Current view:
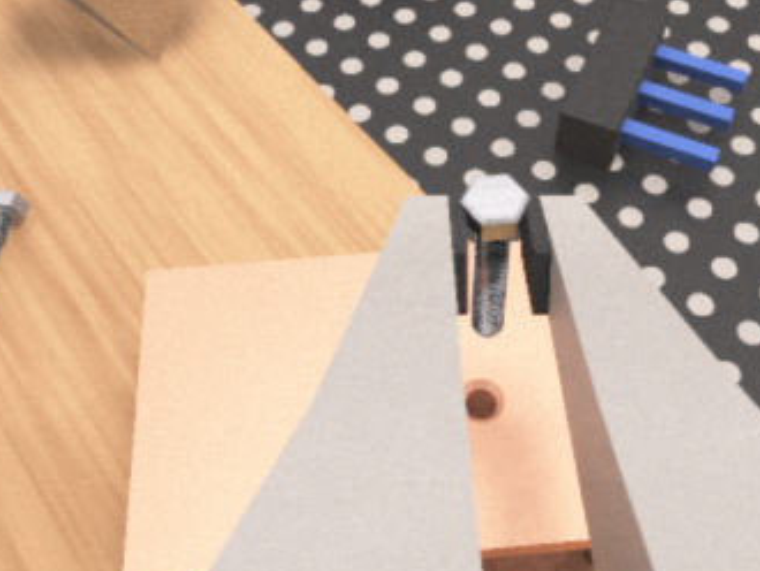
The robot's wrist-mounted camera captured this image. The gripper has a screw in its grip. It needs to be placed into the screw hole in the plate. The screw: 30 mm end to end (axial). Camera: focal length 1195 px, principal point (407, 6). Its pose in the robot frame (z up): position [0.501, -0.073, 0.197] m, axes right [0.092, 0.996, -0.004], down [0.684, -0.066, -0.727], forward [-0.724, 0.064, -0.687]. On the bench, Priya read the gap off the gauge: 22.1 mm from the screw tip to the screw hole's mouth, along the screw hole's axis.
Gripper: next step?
It's lined up and straight, so guide it straight in.

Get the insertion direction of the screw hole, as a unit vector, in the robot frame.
[0.00, 0.00, -1.00]

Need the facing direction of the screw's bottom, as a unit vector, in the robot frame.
[0.00, 0.00, -1.00]
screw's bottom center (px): (486, 324)
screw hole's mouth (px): (480, 400)
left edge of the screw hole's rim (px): (464, 398)
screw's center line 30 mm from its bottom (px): (495, 197)
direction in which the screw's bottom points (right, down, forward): [0.01, 0.72, 0.69]
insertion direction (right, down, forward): [0.00, 0.73, 0.69]
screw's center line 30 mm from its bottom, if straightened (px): (496, 196)
